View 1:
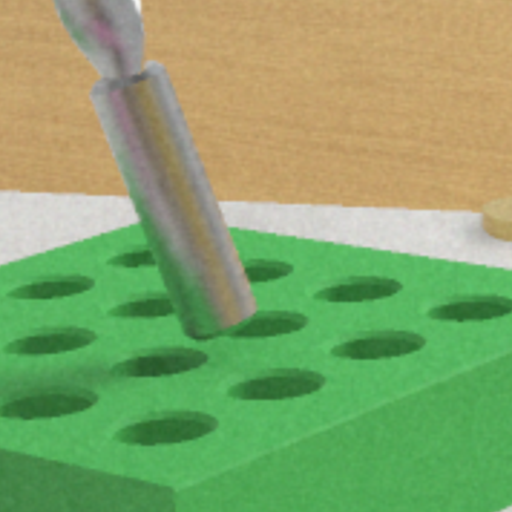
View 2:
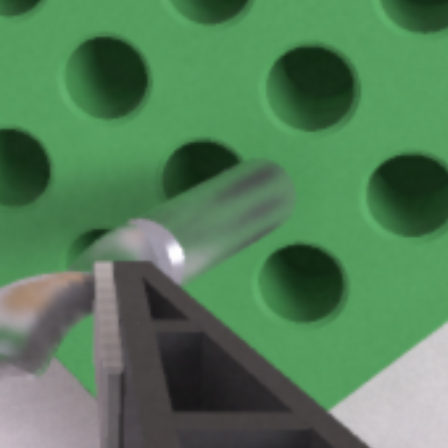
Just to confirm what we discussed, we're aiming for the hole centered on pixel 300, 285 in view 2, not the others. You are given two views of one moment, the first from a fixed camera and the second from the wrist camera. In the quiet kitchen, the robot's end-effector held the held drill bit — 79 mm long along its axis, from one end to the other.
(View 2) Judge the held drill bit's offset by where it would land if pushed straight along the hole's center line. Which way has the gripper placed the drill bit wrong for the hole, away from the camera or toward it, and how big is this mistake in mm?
Toward the camera, 12.6 mm.
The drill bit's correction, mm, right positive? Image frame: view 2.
9.2 mm
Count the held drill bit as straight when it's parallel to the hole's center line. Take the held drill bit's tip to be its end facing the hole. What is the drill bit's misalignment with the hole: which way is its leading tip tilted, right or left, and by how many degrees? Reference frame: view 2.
Right, 16.4 degrees
